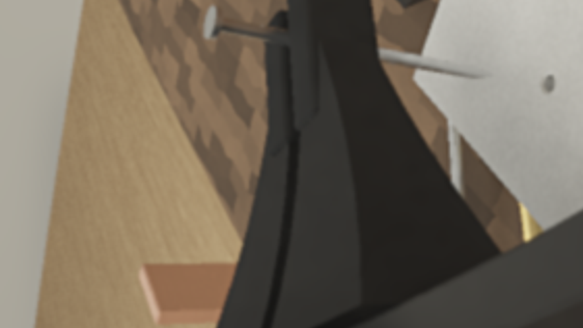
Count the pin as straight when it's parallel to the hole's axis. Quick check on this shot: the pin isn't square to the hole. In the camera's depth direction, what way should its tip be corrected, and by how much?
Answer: Away from the camera, 2.2°
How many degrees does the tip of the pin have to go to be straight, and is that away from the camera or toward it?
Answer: 2.2°, away from the camera
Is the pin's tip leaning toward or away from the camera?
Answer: It's leaning toward the camera.
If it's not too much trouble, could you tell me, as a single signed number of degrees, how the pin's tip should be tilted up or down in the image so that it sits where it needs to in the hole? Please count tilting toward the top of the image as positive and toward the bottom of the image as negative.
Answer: +6.8°
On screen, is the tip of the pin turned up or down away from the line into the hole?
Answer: down
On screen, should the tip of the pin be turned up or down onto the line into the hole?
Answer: up
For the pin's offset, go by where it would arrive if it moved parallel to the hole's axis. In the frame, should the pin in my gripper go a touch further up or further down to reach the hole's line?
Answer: down
